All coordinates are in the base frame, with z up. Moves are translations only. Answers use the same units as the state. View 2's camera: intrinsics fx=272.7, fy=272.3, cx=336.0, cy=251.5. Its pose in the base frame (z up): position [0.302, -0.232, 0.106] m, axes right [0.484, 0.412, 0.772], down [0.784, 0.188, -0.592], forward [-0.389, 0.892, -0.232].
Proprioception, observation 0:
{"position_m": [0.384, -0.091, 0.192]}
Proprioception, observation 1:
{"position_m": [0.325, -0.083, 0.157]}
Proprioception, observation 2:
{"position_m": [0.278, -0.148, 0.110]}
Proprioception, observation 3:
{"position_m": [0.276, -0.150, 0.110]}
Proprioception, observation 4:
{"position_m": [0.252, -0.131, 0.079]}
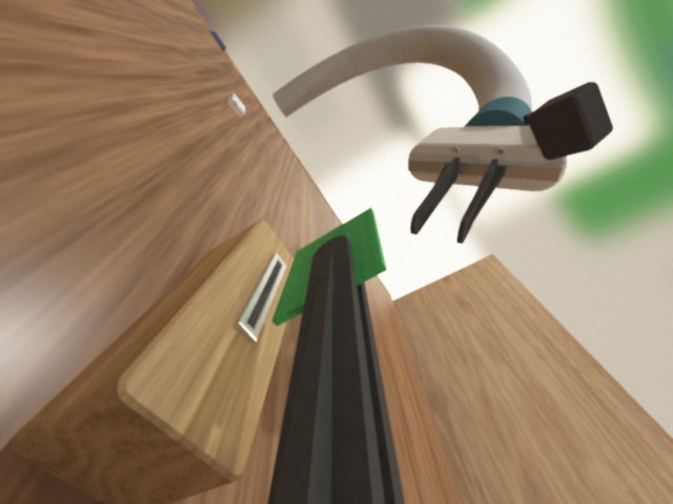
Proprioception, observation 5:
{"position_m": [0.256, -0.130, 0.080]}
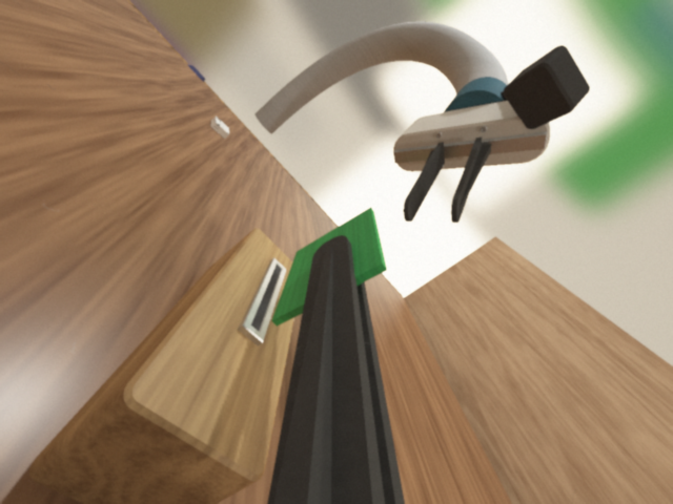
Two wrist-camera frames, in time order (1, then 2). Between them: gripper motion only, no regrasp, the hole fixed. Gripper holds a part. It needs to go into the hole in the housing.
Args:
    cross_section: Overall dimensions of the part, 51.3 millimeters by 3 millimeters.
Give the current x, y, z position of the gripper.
[0.256, -0.130, 0.080]
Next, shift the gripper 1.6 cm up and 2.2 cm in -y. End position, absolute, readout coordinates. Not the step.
[0.256, -0.152, 0.096]
